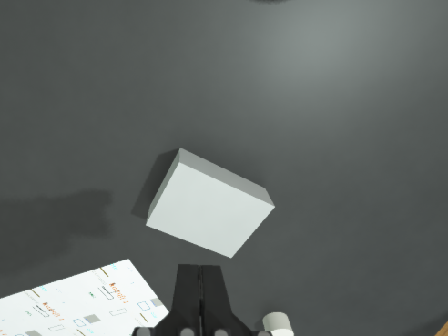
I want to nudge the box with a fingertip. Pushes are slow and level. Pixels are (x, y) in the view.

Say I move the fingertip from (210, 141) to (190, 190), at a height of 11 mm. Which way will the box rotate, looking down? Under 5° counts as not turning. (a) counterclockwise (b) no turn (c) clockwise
a
